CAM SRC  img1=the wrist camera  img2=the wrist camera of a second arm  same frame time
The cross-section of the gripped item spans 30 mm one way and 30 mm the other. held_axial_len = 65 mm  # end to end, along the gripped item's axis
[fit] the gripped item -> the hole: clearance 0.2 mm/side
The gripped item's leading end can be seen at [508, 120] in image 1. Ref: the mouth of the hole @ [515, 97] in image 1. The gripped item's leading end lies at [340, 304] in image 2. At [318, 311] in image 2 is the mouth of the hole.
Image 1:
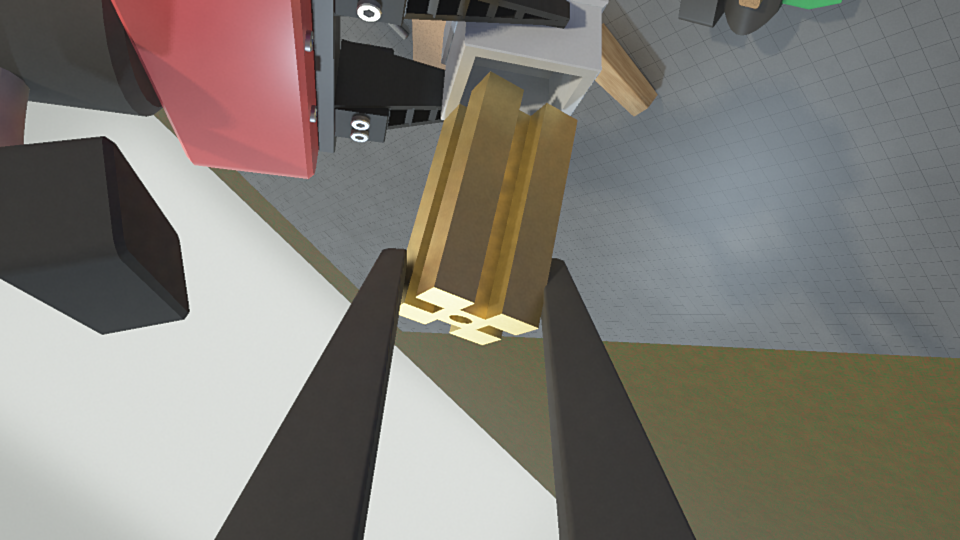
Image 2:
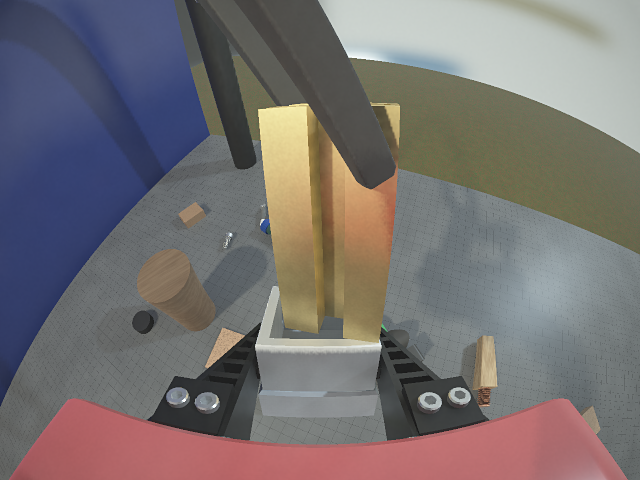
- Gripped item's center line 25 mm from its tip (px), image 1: [491, 190]
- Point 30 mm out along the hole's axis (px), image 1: [510, 190]
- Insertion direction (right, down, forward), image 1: [0.06, -0.95, 0.31]
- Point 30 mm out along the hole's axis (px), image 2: [318, 230]
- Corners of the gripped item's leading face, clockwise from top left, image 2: [311, 274], [386, 283], [378, 343], [285, 327]
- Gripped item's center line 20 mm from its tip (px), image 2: [340, 256]
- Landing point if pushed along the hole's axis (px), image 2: [340, 311]
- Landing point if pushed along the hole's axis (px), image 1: [508, 111]
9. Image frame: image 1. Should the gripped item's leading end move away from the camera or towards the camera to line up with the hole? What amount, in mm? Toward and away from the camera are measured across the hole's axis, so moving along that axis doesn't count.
Towards, 8 mm
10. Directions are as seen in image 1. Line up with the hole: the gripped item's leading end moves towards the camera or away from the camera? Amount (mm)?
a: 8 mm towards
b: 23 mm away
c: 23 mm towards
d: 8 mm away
a
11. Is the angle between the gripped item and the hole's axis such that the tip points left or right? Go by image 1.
Right
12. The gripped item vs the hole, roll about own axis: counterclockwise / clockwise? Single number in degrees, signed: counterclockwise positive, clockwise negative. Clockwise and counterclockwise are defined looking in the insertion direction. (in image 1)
-15.6
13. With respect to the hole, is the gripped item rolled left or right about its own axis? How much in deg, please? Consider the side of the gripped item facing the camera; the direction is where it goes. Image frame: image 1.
Right, 15.6 deg
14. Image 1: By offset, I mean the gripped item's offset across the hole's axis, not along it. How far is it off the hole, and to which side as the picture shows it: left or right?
2 mm to the left
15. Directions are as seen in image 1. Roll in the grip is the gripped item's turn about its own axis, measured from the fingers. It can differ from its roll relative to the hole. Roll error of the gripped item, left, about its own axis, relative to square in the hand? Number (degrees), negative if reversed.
-25.7
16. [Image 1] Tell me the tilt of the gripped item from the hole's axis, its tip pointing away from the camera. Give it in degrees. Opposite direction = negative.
4.5
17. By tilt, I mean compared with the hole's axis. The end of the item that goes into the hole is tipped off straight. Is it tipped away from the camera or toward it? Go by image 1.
away
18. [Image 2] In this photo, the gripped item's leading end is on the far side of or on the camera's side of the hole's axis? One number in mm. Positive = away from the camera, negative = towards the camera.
1
